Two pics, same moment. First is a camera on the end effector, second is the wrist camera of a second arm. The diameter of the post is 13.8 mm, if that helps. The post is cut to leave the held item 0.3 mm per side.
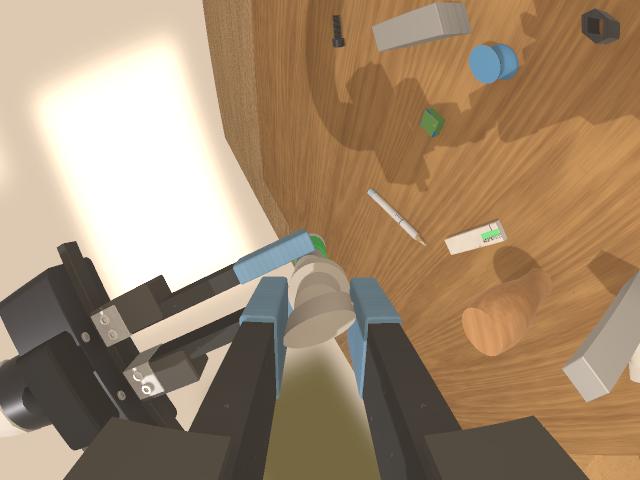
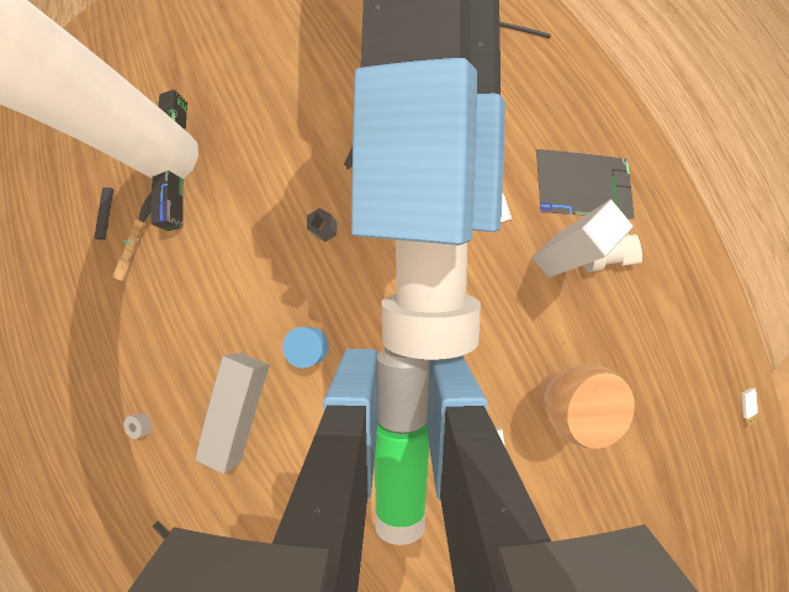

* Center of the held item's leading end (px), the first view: (319, 286)
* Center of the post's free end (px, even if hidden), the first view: (310, 271)
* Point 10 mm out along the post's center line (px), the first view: (309, 277)
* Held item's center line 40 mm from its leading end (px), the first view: (318, 319)
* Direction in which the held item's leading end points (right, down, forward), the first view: [0.00, -0.13, 0.99]
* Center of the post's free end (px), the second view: (403, 349)
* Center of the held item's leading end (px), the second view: (430, 340)
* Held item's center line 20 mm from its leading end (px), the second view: (431, 264)
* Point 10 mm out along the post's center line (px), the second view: (404, 312)
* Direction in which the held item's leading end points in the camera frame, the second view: [0.01, 0.96, 0.26]
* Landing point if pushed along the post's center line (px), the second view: (430, 348)
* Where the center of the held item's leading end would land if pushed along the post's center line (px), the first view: (319, 284)
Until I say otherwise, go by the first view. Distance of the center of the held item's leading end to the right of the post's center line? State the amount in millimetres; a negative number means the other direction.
+3.8
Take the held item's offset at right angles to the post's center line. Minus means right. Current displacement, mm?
-3.8 mm
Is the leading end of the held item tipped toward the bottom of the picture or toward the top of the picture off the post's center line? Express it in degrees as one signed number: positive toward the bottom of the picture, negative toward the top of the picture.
+1
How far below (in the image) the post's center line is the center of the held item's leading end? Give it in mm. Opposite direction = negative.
+5.9
